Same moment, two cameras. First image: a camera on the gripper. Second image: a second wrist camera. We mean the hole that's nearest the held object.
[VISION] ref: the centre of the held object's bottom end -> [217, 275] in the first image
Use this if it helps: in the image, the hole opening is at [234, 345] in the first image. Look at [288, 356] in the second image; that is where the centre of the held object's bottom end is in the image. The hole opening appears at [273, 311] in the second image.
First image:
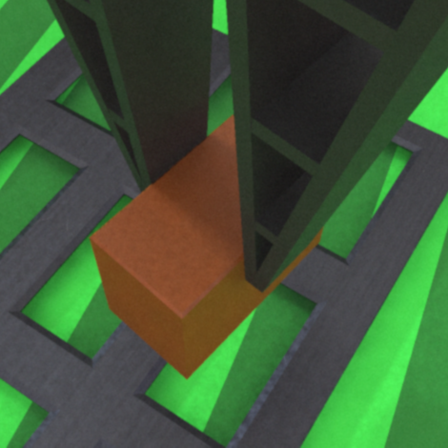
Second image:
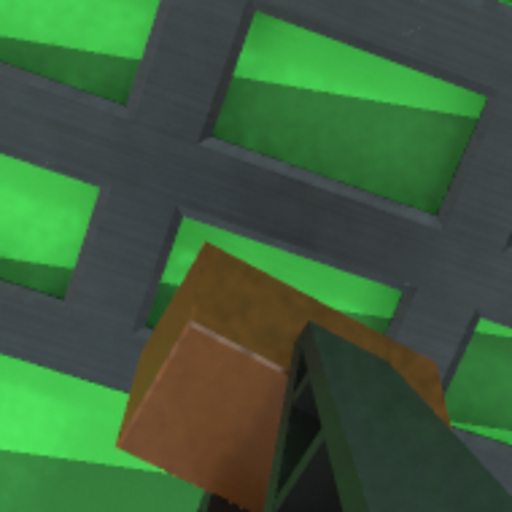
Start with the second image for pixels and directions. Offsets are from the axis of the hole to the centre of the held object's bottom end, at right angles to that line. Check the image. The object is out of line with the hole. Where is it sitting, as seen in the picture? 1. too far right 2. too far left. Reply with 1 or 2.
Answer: 1
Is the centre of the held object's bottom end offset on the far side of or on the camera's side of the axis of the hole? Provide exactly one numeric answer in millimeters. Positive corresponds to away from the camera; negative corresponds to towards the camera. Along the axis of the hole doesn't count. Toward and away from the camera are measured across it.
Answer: -4.9
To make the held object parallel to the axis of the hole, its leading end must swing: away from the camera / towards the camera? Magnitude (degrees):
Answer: away, 1°
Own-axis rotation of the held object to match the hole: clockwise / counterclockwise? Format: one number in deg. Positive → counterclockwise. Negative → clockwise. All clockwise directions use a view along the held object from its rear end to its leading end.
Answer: 9
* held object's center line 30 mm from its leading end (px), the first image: [219, 203]
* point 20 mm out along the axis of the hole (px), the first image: [236, 311]
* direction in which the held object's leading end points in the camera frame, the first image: [-0.03, 0.54, 0.84]
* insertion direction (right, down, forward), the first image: [-0.02, 0.56, 0.83]
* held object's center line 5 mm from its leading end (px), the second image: [288, 369]
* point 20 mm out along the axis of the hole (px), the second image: [274, 355]
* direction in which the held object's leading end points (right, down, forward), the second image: [0.00, -0.41, 0.91]
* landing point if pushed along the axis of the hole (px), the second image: [286, 287]
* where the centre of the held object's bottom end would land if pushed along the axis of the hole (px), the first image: [217, 332]
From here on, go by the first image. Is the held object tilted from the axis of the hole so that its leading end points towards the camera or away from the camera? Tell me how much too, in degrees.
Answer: away, 1°
